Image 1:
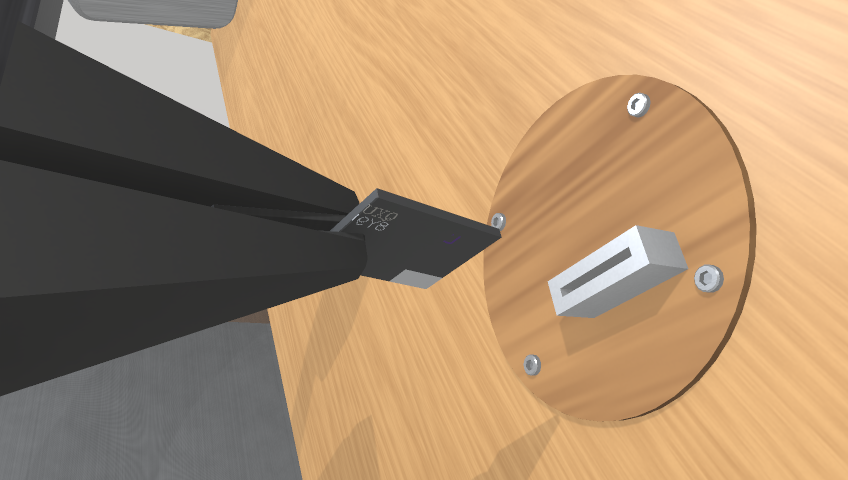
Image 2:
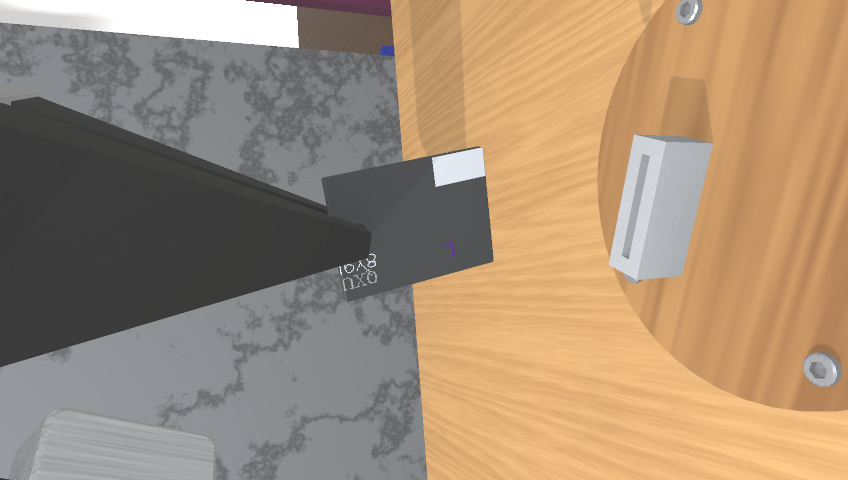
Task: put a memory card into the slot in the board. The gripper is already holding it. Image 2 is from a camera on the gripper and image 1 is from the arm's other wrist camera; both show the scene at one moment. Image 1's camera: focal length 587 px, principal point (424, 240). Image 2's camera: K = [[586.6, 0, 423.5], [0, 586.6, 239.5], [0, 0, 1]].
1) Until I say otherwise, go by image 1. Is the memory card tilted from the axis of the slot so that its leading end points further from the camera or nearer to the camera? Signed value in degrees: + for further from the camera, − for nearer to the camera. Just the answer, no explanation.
10

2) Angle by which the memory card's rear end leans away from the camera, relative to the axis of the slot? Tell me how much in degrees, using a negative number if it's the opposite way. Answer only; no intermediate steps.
-10

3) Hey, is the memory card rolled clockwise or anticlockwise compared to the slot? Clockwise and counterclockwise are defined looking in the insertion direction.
Anticlockwise

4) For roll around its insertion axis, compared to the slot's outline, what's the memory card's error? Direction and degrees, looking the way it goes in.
Counterclockwise 4°

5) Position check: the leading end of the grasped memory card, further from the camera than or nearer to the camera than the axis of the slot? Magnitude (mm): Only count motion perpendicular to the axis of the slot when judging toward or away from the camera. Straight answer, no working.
Further, 1.0 mm

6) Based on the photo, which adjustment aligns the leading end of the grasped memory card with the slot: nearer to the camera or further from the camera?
Nearer
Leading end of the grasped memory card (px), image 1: (461, 260)
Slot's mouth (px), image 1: (593, 273)
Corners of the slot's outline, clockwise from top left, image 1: (560, 288), (628, 246), (631, 255), (562, 297)
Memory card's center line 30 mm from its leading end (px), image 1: (346, 230)
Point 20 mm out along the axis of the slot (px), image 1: (531, 265)
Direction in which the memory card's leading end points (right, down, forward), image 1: [0.75, 0.21, 0.63]
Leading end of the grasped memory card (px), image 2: (486, 205)
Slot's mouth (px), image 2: (635, 207)
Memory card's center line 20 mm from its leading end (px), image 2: (394, 227)
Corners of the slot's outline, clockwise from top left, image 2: (642, 153), (650, 155), (628, 259), (621, 255)
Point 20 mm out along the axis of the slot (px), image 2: (562, 209)
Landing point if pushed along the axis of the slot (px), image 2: (636, 202)
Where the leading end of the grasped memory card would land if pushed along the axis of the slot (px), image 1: (590, 275)

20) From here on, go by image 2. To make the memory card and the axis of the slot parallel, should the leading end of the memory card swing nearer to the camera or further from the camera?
Further

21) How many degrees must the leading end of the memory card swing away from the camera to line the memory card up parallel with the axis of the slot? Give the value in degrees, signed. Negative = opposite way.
3
